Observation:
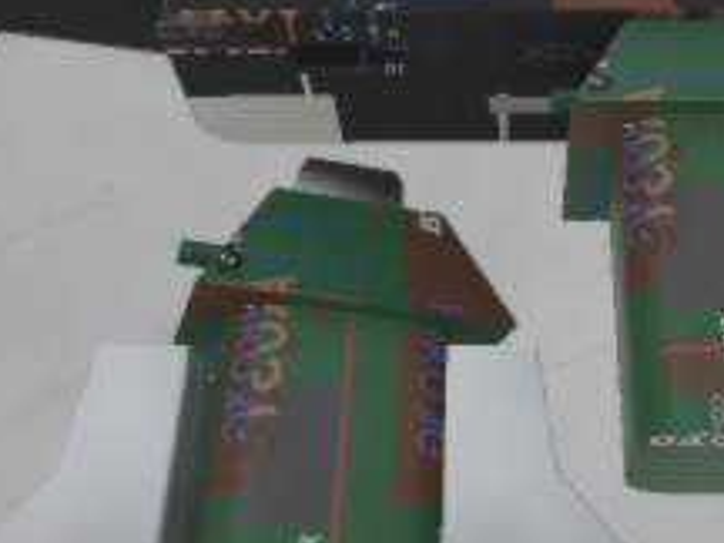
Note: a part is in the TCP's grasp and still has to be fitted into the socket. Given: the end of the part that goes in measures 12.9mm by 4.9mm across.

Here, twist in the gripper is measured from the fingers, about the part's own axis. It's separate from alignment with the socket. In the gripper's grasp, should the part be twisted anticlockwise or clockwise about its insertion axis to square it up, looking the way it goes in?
Anticlockwise

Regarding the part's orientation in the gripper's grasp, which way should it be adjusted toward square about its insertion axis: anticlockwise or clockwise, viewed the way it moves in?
Anticlockwise

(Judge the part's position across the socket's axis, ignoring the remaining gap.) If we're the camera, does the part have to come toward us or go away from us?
toward us

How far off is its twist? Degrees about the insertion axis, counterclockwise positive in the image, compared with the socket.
-20

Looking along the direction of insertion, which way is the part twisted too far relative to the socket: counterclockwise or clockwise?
clockwise

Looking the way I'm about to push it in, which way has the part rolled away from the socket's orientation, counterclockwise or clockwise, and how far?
Clockwise, 20°.

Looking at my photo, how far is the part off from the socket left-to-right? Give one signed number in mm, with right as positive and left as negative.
+1.4 mm
